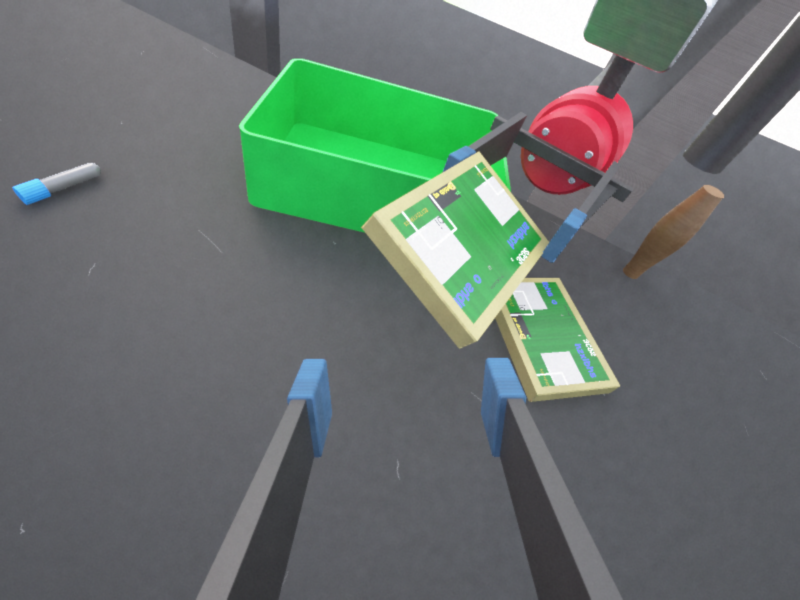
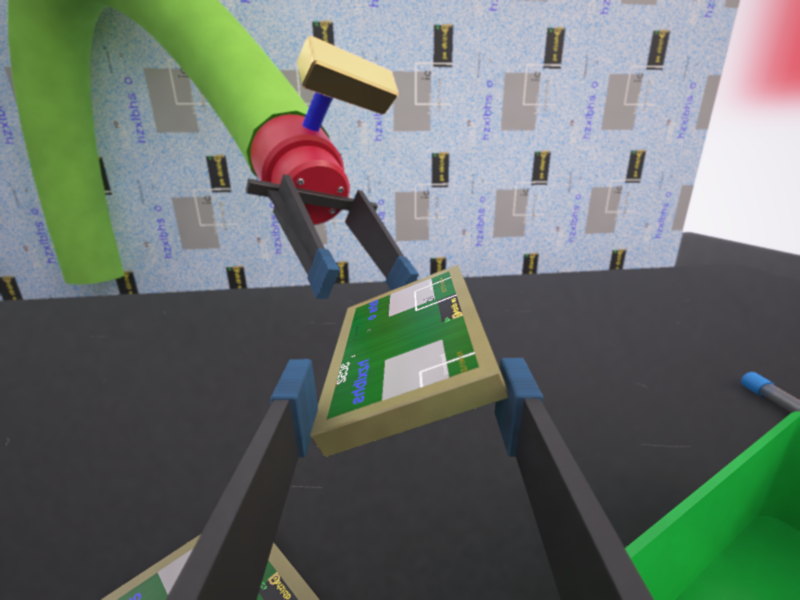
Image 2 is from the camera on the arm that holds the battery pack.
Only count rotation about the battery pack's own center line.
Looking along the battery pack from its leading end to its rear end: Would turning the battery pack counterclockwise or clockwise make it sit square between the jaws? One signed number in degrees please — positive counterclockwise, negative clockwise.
23
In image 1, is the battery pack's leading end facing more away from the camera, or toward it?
toward
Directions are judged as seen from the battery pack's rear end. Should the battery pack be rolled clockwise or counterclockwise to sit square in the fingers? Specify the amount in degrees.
23 degrees clockwise
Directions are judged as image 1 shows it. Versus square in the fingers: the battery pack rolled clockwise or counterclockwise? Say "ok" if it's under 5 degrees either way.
clockwise
